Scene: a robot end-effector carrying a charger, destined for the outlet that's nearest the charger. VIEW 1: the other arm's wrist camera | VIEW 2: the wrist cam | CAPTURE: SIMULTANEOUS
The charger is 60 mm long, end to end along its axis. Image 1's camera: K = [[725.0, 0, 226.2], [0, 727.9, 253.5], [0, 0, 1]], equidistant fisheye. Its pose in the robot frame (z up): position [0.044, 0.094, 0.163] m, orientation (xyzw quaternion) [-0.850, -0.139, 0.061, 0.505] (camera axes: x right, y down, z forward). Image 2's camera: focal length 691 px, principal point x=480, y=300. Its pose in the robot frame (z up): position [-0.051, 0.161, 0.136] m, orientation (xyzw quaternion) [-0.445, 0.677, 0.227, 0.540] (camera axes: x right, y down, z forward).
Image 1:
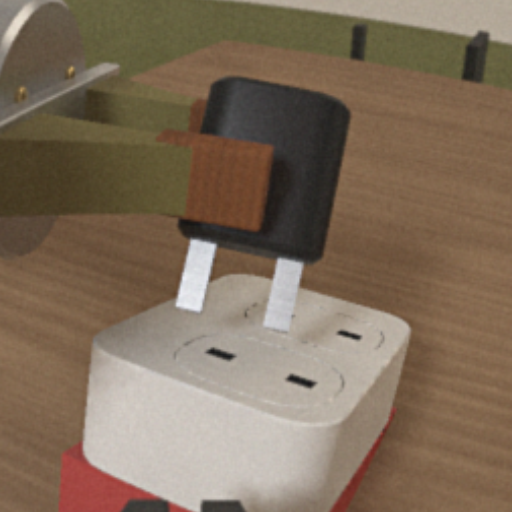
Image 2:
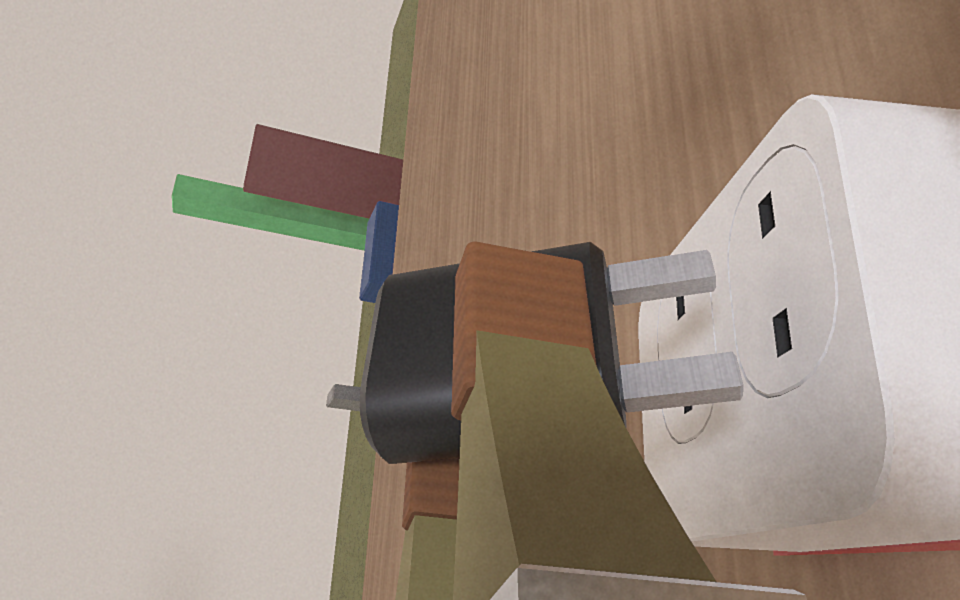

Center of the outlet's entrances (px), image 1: x=260, y=367
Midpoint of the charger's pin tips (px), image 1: x=231, y=321
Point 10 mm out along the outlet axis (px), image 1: x=267, y=330
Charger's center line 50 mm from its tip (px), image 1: x=274, y=129
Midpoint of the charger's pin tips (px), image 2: x=725, y=319
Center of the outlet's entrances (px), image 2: x=773, y=271
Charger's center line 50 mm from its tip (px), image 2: x=434, y=358
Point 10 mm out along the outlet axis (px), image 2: x=716, y=267
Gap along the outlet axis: 9.5 mm
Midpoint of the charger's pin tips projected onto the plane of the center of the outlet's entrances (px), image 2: x=781, y=323
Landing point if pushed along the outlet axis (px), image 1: x=225, y=356
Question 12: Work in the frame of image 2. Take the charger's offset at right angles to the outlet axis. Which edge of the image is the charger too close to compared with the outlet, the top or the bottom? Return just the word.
bottom
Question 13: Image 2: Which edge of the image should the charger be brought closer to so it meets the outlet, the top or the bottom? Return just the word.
top
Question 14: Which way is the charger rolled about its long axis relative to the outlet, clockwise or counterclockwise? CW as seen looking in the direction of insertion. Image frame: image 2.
Counterclockwise
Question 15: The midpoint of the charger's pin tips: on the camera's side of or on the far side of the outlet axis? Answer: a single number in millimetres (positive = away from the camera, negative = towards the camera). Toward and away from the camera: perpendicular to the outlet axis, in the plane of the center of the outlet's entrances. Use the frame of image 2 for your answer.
-4.2
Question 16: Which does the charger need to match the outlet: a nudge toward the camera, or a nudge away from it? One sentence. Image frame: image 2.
It needs a nudge away from the camera.
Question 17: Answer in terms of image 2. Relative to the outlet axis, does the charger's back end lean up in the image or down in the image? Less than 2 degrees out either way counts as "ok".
Down
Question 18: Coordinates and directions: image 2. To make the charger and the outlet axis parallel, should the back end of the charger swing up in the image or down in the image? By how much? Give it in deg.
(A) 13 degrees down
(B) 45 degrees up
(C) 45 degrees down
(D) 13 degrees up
D
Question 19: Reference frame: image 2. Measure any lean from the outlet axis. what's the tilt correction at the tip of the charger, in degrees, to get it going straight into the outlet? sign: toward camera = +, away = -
-17°
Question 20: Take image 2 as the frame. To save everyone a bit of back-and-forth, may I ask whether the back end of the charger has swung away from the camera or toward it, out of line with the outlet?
Away
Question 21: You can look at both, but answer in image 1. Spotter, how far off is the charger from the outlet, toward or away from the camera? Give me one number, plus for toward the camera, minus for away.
-3.1 mm
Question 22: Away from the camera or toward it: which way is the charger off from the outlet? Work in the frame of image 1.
away
